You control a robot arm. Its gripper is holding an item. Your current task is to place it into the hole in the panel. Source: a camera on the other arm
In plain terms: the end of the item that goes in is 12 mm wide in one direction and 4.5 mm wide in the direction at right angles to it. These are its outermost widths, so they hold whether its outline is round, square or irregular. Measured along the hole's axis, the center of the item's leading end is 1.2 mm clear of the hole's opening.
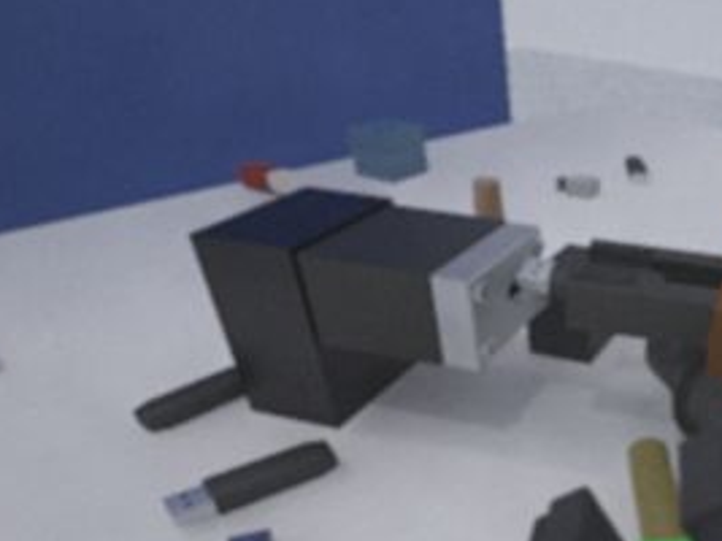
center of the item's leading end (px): [522, 272]
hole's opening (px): [516, 287]
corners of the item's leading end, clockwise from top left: [527, 257], [529, 268], [517, 287], [515, 276]
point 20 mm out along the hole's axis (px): [569, 296]
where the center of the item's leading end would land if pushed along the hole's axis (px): [519, 271]
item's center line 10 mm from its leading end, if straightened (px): [548, 276]

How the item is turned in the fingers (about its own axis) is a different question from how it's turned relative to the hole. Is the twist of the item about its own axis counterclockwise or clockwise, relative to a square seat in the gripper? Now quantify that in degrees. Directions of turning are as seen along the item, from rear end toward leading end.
Can't tell exactly from this view: probably between 22.0° clockwise and 14.0° counterclockwise. A closer look or another angle would help.

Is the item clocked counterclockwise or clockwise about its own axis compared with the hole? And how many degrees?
Unclear from this view: probably between 18.0° clockwise and 19.0° counterclockwise. I'd look again from closer, or from another side.

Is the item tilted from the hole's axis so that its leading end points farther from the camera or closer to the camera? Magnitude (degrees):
3.4° closer

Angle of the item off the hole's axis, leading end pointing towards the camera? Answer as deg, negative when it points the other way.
3.4
